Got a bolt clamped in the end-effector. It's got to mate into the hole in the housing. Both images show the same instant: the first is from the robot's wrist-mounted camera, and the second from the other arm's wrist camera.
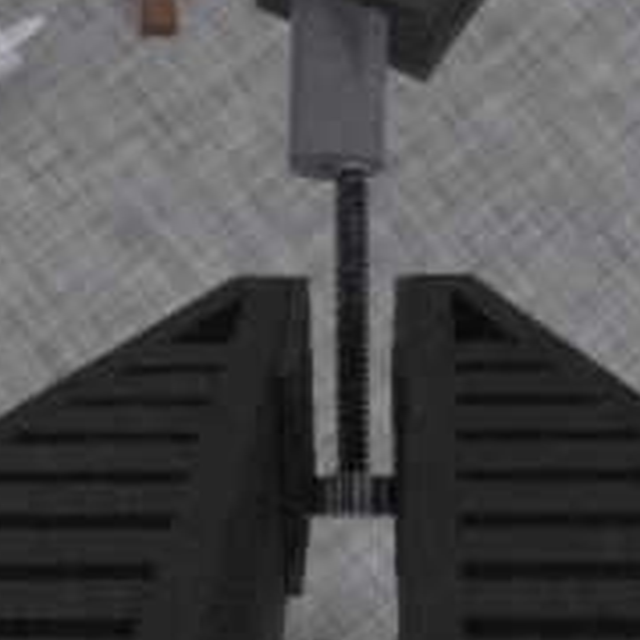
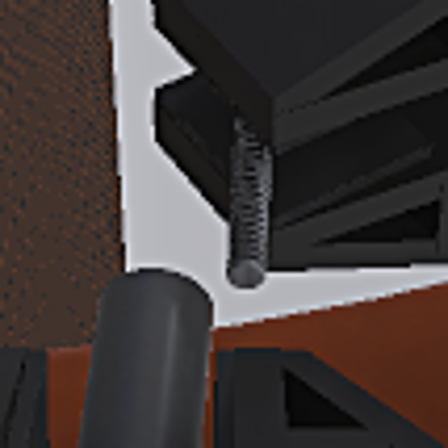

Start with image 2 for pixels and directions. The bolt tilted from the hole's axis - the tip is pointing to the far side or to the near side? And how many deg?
1.5° to the far side

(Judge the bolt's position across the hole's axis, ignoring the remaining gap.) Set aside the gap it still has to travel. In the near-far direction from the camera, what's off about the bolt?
It's too near the camera.

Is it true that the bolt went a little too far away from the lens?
No

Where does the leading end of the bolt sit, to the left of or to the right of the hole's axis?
right

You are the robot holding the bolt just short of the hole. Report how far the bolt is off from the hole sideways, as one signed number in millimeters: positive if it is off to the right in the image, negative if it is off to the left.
+6.3 mm

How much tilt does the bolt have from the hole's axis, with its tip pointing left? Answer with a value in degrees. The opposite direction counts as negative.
-1.0

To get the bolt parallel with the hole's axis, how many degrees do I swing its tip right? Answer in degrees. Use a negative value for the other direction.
-1.0
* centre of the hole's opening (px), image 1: [335, 170]
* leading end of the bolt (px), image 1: [351, 168]
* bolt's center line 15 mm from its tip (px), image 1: [352, 356]
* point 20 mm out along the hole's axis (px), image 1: [328, 413]
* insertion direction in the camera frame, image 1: [0.02, -0.92, 0.40]
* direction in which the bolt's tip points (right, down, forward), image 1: [-0.01, -0.92, 0.39]
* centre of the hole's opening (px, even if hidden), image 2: [156, 304]
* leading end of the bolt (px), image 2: [245, 277]
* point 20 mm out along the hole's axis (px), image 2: [178, 120]
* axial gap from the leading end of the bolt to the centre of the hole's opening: 1.5 mm
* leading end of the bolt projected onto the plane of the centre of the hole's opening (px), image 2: [244, 292]
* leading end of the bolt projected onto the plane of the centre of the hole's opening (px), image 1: [352, 150]

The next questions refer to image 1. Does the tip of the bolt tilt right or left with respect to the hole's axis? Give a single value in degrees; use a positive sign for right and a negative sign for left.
-1.6
